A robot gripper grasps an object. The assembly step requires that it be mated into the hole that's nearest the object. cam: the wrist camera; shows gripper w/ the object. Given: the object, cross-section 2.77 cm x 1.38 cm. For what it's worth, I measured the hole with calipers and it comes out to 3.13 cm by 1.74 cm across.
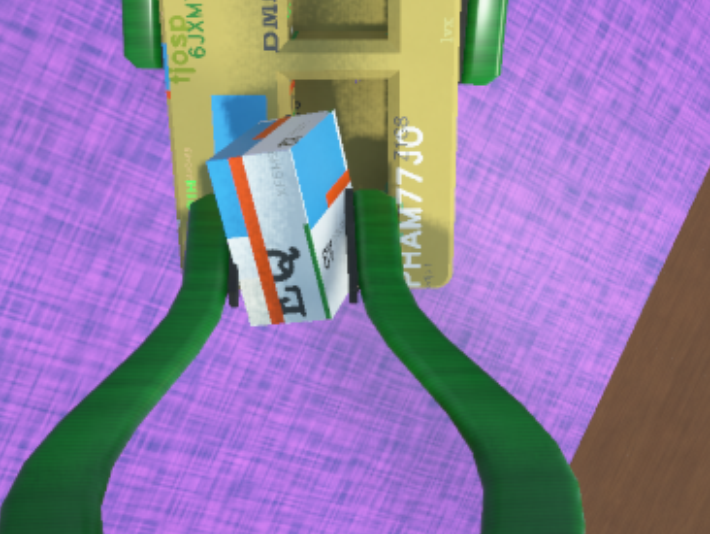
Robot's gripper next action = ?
Tilt the object's rear end 13 deg right and 2 deg closer to the camera, pivoting on its leading end. Turn it 12 deg clockwise, as seen from its rear end. Shift the object 3.8 mm right and 3.6 mm closer to the camera. Then slide it straight in.
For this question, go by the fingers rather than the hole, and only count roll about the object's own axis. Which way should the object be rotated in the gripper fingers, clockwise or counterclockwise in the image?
Clockwise
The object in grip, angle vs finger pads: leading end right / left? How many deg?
right, 17 deg
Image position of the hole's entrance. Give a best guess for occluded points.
(339, 167)
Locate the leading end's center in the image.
(314, 190)
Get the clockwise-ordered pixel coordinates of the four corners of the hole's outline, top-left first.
(288, 81), (388, 81), (388, 247), (294, 247)
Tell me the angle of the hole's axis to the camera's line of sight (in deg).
18 deg
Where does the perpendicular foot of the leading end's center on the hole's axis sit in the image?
(339, 175)
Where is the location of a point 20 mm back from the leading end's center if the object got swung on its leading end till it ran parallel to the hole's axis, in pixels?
(306, 233)
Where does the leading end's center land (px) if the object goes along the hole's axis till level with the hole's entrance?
(316, 182)
